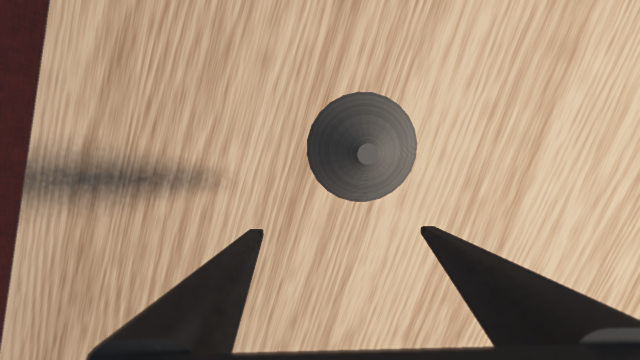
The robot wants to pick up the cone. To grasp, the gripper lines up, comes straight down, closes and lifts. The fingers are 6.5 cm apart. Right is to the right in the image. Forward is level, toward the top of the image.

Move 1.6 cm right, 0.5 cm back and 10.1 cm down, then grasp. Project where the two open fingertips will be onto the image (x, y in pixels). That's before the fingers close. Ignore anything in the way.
(305, 188) and (399, 186)

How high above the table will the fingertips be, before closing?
0.7 cm

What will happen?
It slips out as the fingers close.

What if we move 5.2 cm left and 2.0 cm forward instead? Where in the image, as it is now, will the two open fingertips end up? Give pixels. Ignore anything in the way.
(130, 187) and (294, 185)

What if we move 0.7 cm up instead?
(261, 239) and (425, 236)

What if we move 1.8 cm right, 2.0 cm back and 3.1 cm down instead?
(308, 249) and (435, 247)

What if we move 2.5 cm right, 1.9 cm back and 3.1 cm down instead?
(321, 245) and (448, 243)
